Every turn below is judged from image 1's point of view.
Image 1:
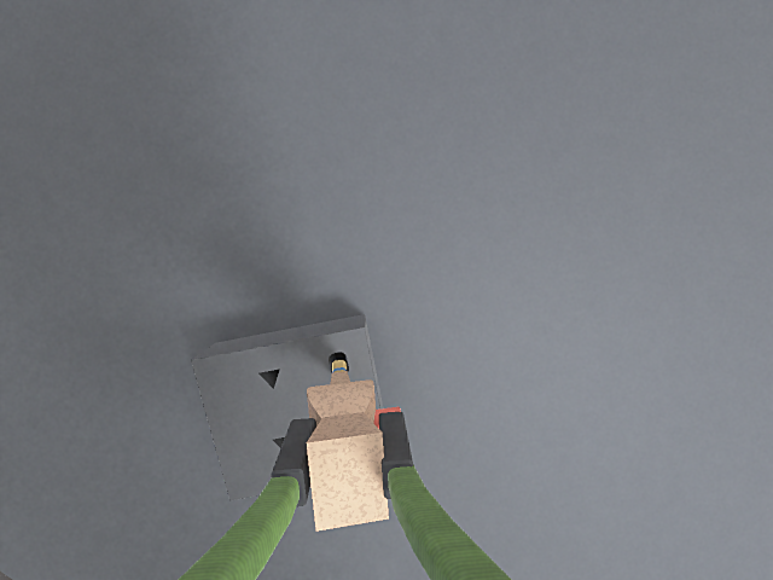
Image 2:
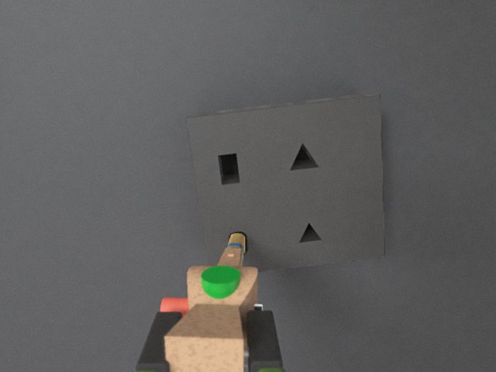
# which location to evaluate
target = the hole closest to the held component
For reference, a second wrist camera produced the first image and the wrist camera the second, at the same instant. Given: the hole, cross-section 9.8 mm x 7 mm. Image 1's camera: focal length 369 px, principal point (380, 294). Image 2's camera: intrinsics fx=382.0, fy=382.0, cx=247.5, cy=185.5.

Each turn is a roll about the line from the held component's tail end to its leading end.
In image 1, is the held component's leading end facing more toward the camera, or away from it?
away
